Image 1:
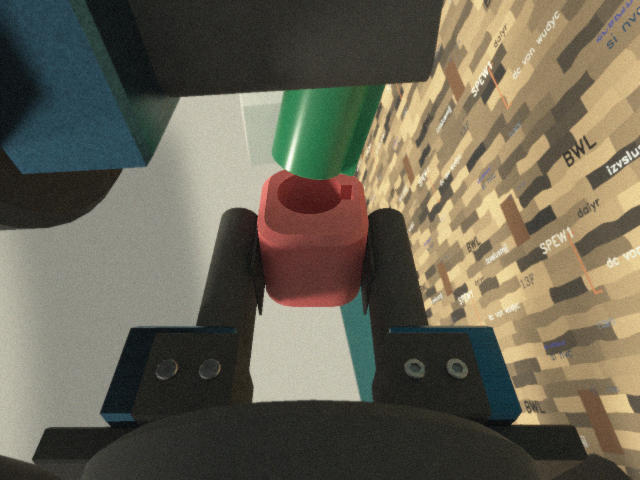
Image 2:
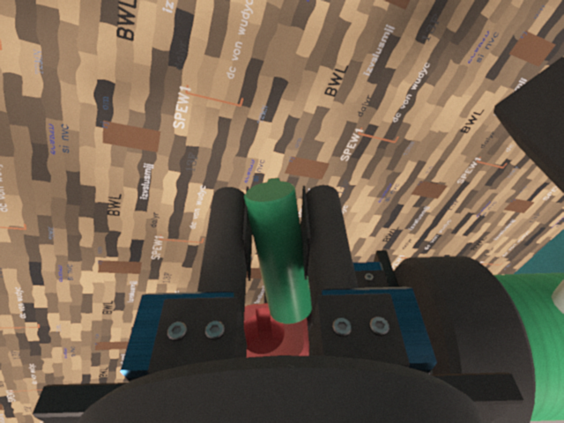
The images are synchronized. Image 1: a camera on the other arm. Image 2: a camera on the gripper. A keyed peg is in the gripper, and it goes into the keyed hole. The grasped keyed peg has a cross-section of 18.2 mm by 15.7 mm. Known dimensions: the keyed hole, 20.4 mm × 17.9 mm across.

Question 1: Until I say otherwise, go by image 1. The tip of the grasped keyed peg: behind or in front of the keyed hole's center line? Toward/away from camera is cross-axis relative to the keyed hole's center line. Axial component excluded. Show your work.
Image 1: tip at (306, 161), keyed hole at (310, 192)
Image 2: tip at (290, 308), keyed hole at (262, 332)
Let g be the gap along the axis, d the offset away from image 1's camera, and s the offset to the right in image 1
s ≈ -0.8 mm
In image 1 it looks 6.6 mm out along the axis: 0.79 g + 0.62 d = 6.6
In image 2 it looks 11.5 mm across the axis (right is positive): -0.99 d + 0.13 s = 11.5
Solving: g = 17.6 mm, d = -11.7 mm
Answer: In front
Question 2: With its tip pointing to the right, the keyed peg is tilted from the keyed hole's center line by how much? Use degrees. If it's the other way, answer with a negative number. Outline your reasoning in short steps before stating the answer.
Tip at (306, 161)
10 mm back along its center line: (318, 117)
If it were straight, that would be at (306, 118)
The difference has a component of 12.2 px to the right
At about 5.01 px/mm, that's 12.2 / 5.01 = 2.4 mm
Its rear end leans asin(2.4 / 10) = 14° that way, so its tip points to the left
Answer: -14
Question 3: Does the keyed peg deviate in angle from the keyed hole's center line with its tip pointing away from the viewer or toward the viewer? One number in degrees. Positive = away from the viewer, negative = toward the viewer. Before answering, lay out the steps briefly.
If it were straight, the keyed peg would be seen about 56° from end-on
It's seen about 63° from end-on
Its rear end leans 63 - 56 = 7° away from the viewer, so its tip points toward the viewer
Answer: -7
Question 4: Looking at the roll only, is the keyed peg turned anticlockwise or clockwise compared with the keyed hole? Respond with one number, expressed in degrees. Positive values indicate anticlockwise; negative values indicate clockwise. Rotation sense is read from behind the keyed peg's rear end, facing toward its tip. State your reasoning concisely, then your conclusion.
Across its tip, its midline runs from (268, 150) to (344, 171)
Matched to the keyed hole, that would run from (267, 152) to (344, 169)
So it's rolled about 6° clockwise
Answer: -6
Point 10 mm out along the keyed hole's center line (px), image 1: (310, 160)
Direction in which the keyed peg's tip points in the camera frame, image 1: [-0.25, 0.75, 0.61]
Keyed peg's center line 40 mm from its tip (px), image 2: (273, 213)
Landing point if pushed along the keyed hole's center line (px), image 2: (291, 333)
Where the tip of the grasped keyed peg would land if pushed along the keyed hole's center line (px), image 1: (307, 221)
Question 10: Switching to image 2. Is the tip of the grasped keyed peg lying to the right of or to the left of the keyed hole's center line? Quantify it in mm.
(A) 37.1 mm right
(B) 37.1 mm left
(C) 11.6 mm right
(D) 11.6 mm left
C
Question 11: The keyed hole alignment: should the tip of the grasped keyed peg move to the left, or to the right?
Left
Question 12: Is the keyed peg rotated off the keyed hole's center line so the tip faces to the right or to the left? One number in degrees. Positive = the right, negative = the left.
5
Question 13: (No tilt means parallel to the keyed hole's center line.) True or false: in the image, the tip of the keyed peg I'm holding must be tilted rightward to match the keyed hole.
False
